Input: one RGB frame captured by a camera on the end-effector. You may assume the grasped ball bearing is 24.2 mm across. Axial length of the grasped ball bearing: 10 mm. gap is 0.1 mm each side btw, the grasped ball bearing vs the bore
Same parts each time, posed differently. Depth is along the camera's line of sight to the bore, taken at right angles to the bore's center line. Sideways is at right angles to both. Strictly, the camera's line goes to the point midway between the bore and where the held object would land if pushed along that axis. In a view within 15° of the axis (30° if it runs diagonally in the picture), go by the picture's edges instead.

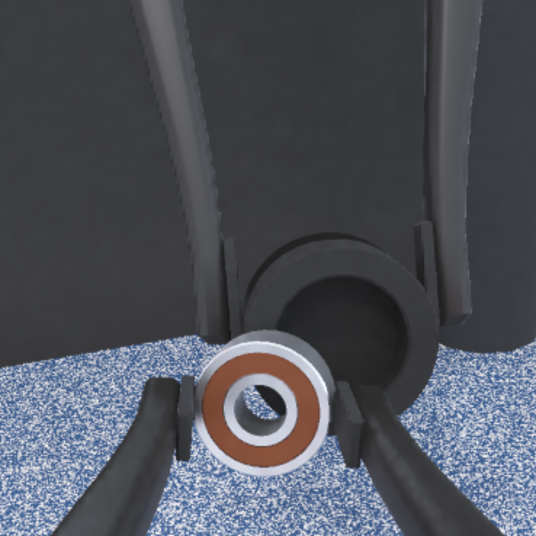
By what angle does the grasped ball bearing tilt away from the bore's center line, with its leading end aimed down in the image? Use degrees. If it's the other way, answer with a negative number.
0.4
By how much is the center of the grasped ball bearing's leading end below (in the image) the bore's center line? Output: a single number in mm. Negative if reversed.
9.1
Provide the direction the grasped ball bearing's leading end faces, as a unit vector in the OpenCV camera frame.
[0.21, -0.20, 0.96]
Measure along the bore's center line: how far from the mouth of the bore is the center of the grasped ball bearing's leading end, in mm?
Unclear from nearly end-on: about 0 to 8 mm. A look from the side would help.

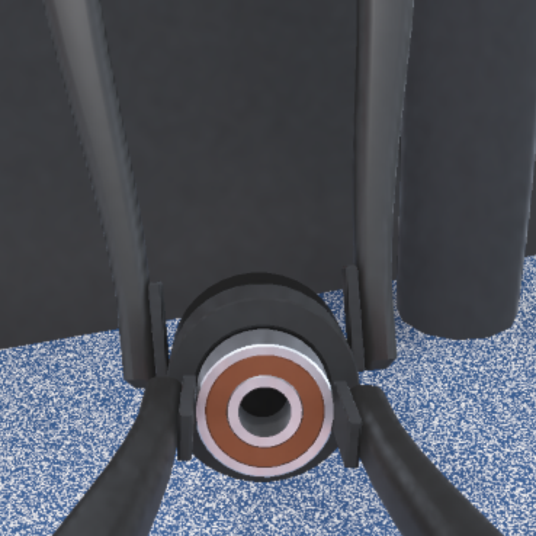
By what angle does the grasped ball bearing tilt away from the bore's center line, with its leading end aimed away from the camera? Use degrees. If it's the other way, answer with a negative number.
0.0
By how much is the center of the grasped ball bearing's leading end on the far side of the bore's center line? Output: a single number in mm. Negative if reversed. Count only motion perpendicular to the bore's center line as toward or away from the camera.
0.0
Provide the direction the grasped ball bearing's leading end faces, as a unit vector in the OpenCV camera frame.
[0.03, -0.25, 0.97]
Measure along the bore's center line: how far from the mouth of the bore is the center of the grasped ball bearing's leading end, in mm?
0.5 mm

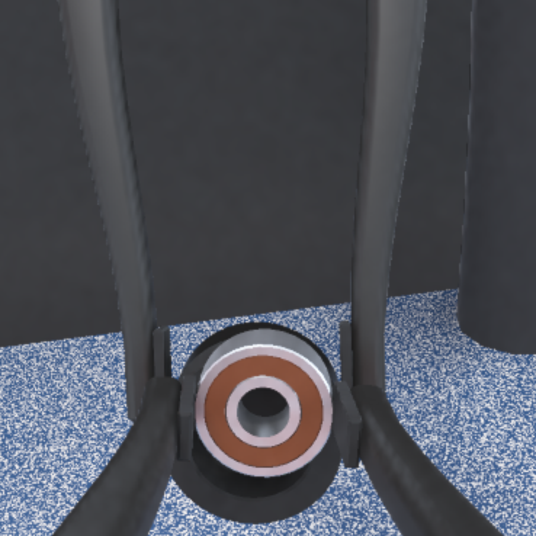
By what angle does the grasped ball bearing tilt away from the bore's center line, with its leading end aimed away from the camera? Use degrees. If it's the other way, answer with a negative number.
1.0
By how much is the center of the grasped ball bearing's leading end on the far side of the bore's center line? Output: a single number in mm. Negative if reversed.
-13.2
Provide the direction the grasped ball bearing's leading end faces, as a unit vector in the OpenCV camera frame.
[0.10, -0.26, 0.96]
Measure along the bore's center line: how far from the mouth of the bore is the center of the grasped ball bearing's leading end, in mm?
7.7 mm

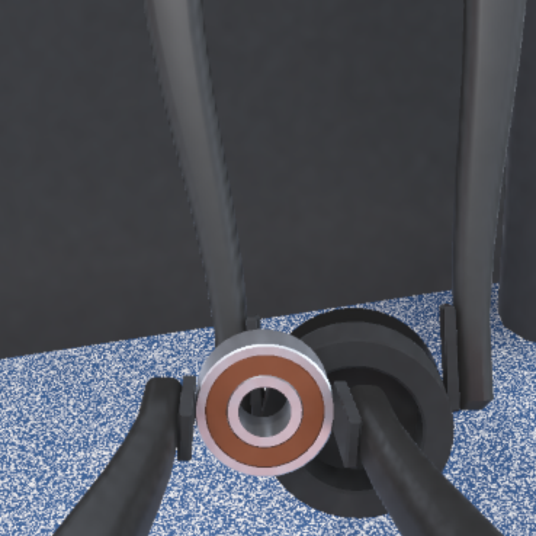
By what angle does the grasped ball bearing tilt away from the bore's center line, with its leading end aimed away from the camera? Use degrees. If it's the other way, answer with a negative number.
1.2
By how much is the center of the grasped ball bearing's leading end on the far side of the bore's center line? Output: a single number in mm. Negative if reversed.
-7.5
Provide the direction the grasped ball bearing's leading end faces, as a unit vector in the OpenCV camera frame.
[0.03, -0.25, 0.97]
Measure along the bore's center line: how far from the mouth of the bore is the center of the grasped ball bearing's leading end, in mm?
3.1 mm

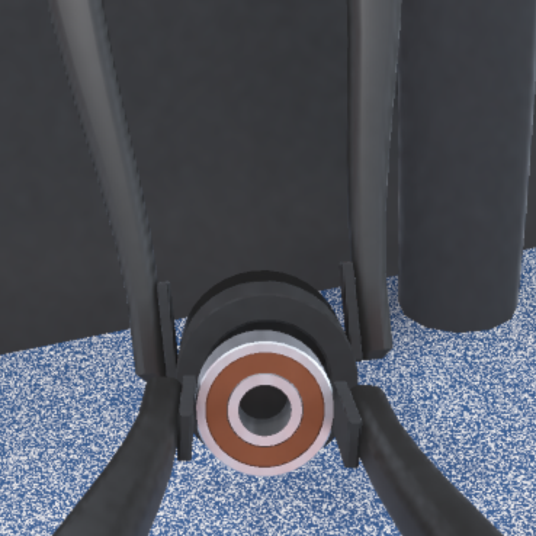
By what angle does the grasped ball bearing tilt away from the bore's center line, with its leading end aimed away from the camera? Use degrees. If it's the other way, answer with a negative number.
3.3
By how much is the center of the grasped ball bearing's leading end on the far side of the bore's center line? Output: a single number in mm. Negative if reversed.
-1.6
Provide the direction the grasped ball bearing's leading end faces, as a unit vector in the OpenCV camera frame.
[0.03, -0.19, 0.98]
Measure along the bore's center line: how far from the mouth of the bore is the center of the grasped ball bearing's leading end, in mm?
11.8 mm

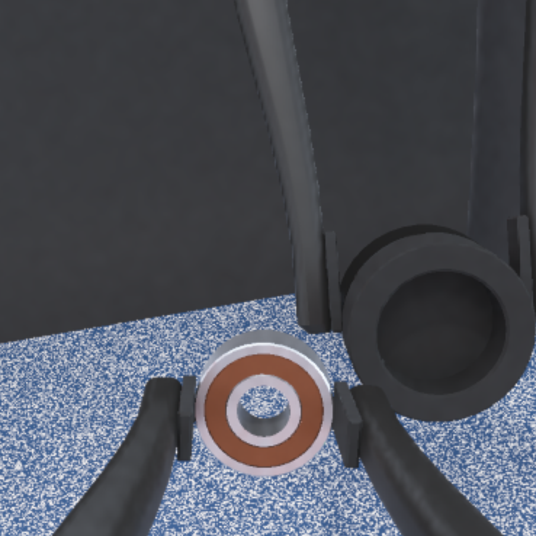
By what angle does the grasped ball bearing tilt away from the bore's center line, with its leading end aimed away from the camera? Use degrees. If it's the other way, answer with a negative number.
2.2
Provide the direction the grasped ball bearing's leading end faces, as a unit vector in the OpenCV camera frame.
[0.09, -0.23, 0.97]
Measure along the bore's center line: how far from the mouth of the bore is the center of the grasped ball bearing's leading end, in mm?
12.2 mm

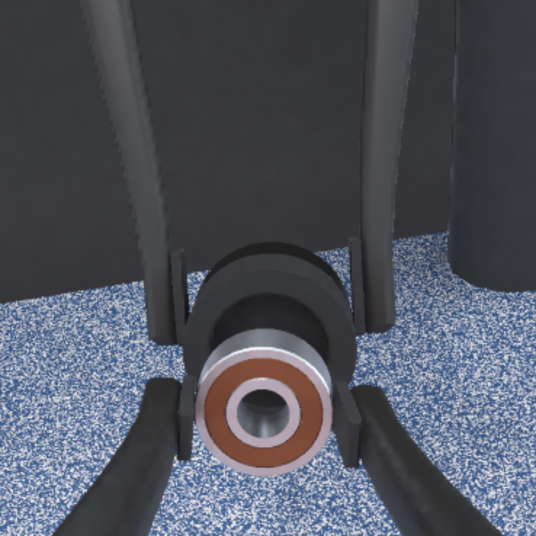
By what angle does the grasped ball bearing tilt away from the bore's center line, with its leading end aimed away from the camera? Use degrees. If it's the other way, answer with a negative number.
0.0
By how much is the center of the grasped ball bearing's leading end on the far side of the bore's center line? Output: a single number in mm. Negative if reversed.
0.0
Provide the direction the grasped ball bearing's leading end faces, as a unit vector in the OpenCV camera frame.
[0.10, -0.31, 0.94]
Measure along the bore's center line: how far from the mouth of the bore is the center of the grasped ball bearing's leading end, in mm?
21.5 mm
